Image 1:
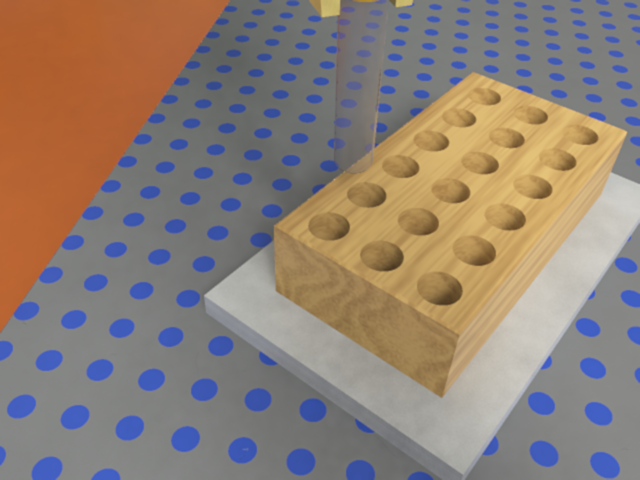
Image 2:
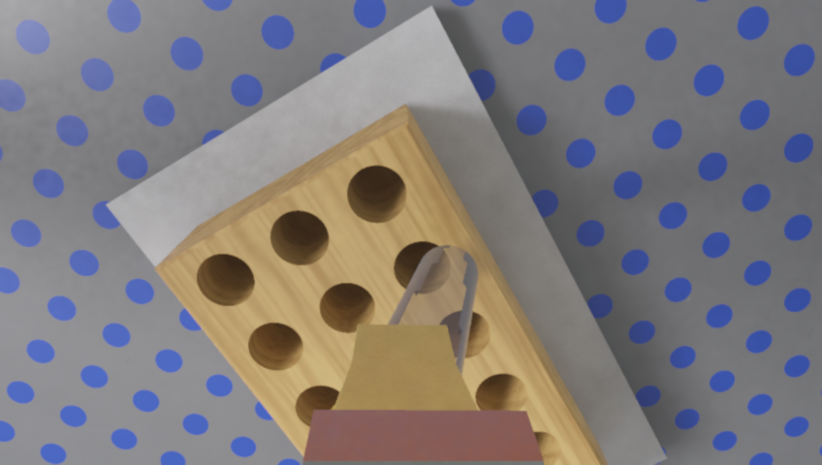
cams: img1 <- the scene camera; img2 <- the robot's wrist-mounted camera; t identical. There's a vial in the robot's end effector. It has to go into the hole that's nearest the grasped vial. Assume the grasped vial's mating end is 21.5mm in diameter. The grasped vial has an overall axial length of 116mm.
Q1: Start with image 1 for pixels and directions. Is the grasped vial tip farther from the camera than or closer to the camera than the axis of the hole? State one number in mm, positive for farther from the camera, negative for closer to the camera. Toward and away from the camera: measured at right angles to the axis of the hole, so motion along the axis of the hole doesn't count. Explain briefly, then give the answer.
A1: Image 1: leading end at [353, 159], hole at [366, 194]
Image 2: leading end at [448, 273], hole at [422, 268]
Let g be the gap along the axis, d the offset away from image 1's camera, and s the offset to the right in image 1
s ≈ -9.2 mm
In image 1 it looks 18.4 mm out along the axis: 0.77 g + 0.64 d + 0.01 s = 18.4
In image 2 it looks 9.0 mm across the axis (right is positive): 0.83 d - 0.55 s = 9.0
Solving: g = 20.1 mm, d = 4.7 mm
Answer: 4.7

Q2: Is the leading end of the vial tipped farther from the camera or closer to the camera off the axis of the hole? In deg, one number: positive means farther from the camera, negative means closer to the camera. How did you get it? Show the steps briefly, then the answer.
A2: If it were straight, the vial would be seen about 53° from end-on
It's seen about 41° from end-on
Its back end leans 53 - 41 = 12° closer to the camera, so its leading end points farther from the camera
Answer: 12

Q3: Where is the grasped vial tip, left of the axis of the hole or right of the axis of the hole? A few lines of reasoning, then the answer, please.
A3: Leading end at [353, 159], hole at [366, 194]
Gap along the axis ≈ 20.1 mm
Pushed straight in, it lands at [351, 188]
Its miss has a component of 16.3 px left
Scale that way ≈ 1.77 px/mm
Offset = 16.3 / 1.77 = 9.2 mm
Answer: left
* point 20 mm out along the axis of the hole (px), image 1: [369, 166]
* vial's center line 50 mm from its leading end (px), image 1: [357, 91]
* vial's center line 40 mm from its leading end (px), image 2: [434, 313]
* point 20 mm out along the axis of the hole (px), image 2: [424, 289]
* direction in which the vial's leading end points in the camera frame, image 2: [0.15, -0.24, 0.96]
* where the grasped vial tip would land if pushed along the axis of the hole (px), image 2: [443, 253]
